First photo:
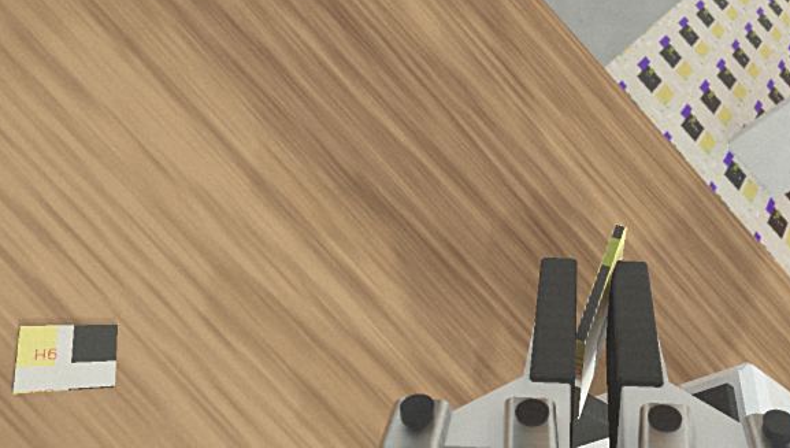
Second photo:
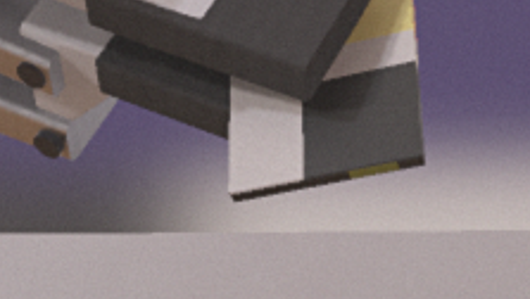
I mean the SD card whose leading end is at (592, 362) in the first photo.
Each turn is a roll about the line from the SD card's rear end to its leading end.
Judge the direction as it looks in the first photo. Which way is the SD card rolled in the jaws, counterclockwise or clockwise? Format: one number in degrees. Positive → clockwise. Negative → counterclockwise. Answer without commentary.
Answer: 17
